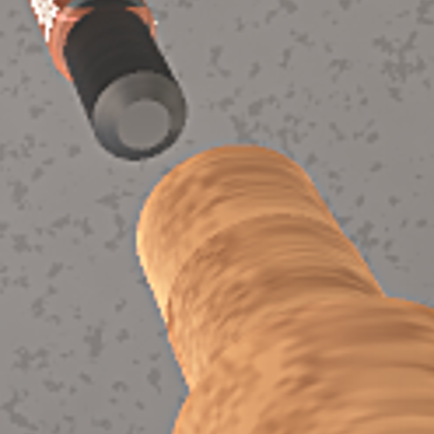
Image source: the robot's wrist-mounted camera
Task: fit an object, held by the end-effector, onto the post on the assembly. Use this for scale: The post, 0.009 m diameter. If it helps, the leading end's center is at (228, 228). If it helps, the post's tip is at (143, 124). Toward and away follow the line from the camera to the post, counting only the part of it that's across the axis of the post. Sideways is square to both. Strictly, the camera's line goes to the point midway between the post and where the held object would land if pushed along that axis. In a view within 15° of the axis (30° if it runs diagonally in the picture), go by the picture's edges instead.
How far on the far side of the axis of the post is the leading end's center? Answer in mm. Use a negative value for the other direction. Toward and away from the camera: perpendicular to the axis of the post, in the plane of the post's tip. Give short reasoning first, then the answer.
Leading end at (228, 228), post at (143, 124)
Gap along the axis ≈ 26.9 mm
Pushed straight on, it lands at (165, 103)
Its miss has a component of 9.2 px closer to the camera
Scale that way ≈ 9.6 px/mm
Offset = 9.2 / 9.6 = 1.0 mm
Answer: -1.0
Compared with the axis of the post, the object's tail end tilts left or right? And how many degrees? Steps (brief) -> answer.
Leading end at (228, 228)
30 mm back along its center line: (321, 411)
If it were straight, that would be at (321, 411)
The difference has a component of 0.0 px left
At about 14.59 px/mm, that's 0.0 / 14.59 = 0.0 mm
Its tail end leans asin(0.0 / 30) = 0° that way
Answer: 0 degrees
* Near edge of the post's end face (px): (132, 103)
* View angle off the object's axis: 29 degrees
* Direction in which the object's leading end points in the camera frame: [-0.02, -0.52, 0.85]
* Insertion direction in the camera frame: [-0.02, -0.52, 0.85]
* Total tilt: 0 degrees
